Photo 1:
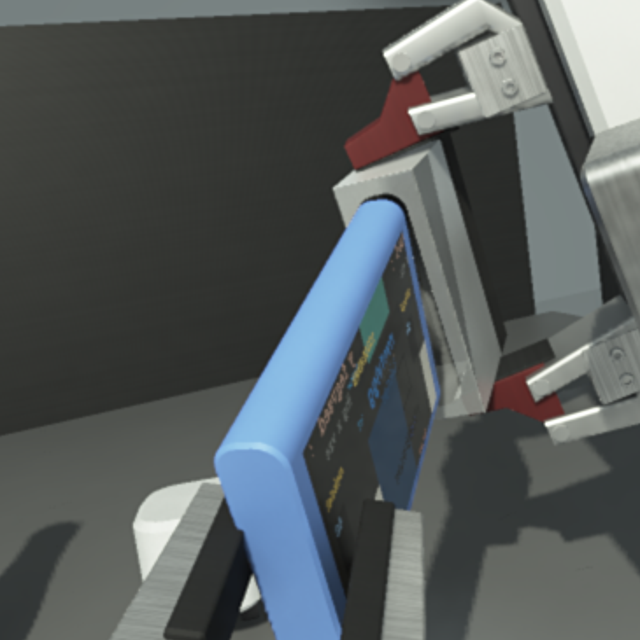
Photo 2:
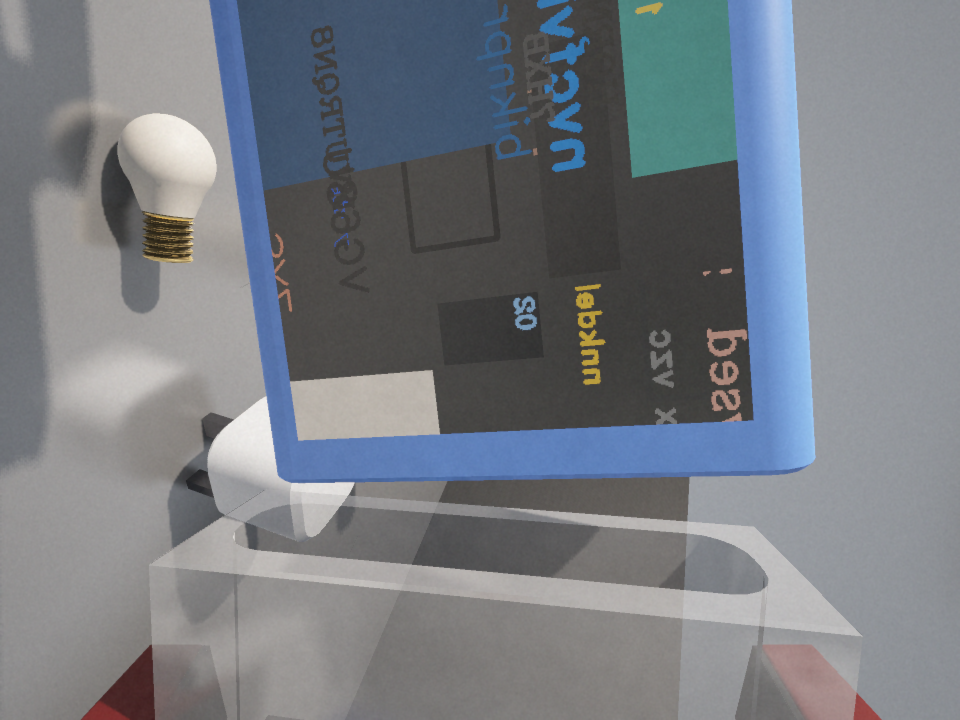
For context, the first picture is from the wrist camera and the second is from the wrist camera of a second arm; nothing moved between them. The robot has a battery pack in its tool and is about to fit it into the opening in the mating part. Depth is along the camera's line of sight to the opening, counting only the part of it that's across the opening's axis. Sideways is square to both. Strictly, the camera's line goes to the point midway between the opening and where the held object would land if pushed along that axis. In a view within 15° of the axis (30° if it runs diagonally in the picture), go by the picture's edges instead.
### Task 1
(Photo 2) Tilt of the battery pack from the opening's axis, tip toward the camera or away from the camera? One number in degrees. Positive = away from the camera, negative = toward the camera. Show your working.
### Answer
If it were straight, the battery pack would be seen about 72° from end-on
It's seen about 73° from end-on
Its tail end leans 73 - 72 = 1° away from the camera, so its tip points toward the camera
Answer: -1

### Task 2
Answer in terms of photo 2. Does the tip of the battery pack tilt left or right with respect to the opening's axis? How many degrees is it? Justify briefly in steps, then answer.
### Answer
Tip at [513, 464]
30 mm back along its center line: [484, 180]
If it were straight, that would be at [524, 177]
The difference has a component of 39.9 px left
At about 9.77 px/mm, that's 39.9 / 9.77 = 4.1 mm
Its tail end leans asin(4.1 / 30) = 8° that way, so its tip points right
Answer: 8° right

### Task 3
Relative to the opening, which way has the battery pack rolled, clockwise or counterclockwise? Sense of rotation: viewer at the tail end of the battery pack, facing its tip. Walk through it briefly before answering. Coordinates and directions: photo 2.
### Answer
Across its tip, its midline runs from [297, 469] to [798, 456]
Matched to the opening, that would run from [279, 479] to [782, 445]
So it's rolled about 8° clockwise
Answer: clockwise

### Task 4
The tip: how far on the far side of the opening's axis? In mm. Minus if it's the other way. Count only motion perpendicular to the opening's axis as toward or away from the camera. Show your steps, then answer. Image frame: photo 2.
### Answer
Photo 2: tip at [513, 464], opening at [487, 541]
Photo 1: tip at [400, 308], opening at [410, 304]
Let g be the gap along the axis, d the offset away from photo 2's camera, and s the offset to the right in photo 2
s ≈ 2.6 mm
In photo 2 it looks 7.9 mm out along the axis: 0.9 g + 0.44 d - 0.01 s = 7.9
In photo 1 it looks -1.7 mm across the axis (right is positive): -0.66 d - 0.75 s = -1.7
Solving: g = 9.0 mm, d = -0.4 mm
Answer: -0.4

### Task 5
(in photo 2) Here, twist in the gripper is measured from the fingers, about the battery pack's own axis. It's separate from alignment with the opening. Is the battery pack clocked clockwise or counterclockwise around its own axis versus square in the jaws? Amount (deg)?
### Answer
18° counterclockwise
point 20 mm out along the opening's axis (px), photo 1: [391, 337]
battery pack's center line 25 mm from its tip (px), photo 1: [377, 368]
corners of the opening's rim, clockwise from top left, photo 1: [352, 201], [401, 189], [466, 401], [419, 409]
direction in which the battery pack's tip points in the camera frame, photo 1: [0.17, -0.46, 0.87]
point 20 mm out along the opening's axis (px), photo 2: [492, 362]
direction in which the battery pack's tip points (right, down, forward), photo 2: [0.11, 0.99, 0.08]
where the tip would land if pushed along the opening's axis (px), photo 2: [510, 544]
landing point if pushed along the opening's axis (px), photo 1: [408, 294]

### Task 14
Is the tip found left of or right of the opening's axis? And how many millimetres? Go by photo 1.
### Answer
1.7 mm left
